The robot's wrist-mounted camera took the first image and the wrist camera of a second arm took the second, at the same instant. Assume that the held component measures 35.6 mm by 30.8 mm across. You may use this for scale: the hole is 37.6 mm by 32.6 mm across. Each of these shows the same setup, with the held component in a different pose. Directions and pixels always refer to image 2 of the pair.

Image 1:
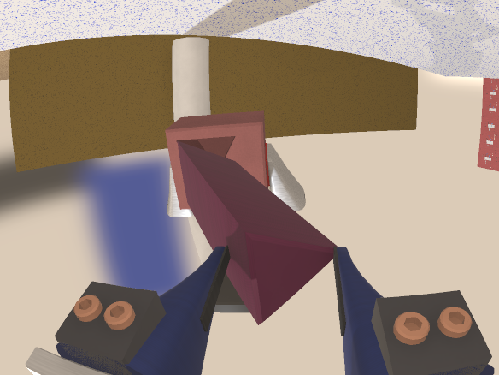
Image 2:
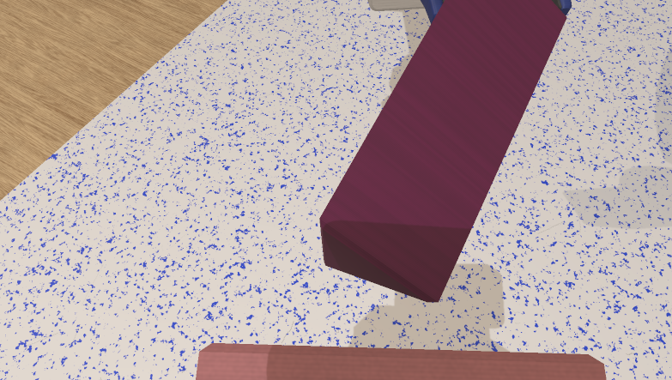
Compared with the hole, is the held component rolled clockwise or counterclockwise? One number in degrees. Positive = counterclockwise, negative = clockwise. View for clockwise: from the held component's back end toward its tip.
-31
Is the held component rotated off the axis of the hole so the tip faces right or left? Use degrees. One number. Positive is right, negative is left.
-26
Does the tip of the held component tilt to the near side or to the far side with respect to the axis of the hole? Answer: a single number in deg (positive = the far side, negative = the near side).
-1
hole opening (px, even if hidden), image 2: (356, 361)

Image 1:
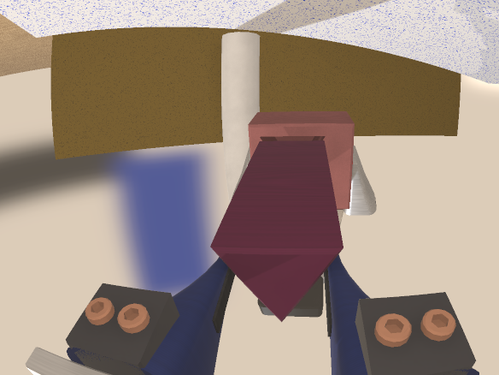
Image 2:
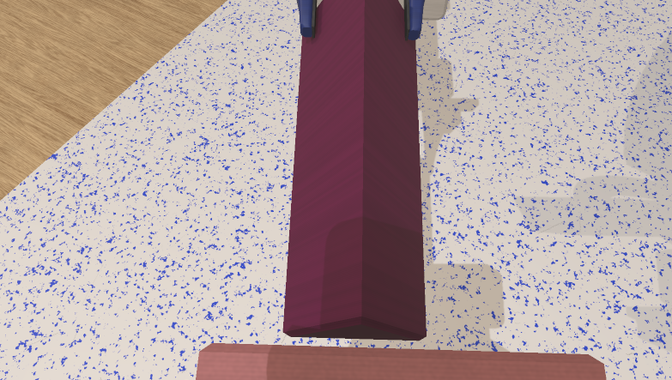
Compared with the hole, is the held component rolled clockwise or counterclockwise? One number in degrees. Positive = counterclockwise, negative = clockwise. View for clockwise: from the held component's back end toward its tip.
0
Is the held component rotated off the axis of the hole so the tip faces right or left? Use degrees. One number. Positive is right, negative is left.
0
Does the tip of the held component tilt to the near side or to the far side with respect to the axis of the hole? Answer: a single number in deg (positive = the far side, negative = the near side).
0
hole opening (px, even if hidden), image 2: (356, 361)
